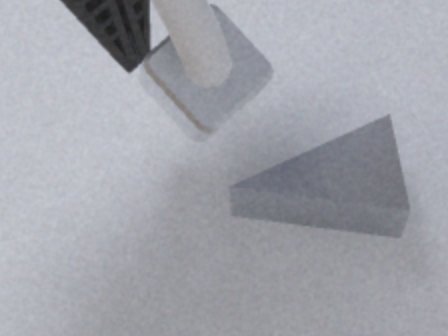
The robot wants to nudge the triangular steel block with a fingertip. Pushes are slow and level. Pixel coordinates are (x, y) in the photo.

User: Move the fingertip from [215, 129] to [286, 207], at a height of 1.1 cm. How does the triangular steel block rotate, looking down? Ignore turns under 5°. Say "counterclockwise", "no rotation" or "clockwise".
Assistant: counterclockwise
